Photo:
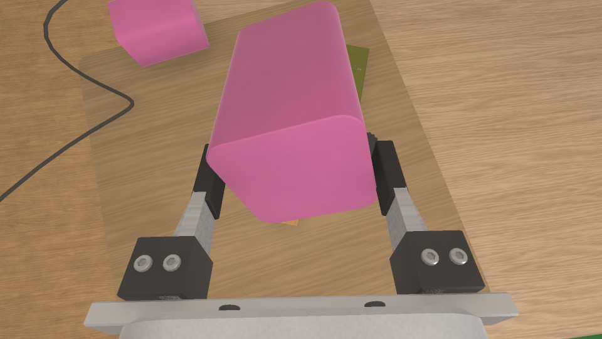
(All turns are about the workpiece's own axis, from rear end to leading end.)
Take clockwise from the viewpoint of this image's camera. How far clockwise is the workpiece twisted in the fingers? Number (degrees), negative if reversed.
-17

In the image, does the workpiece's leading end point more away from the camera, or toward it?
away
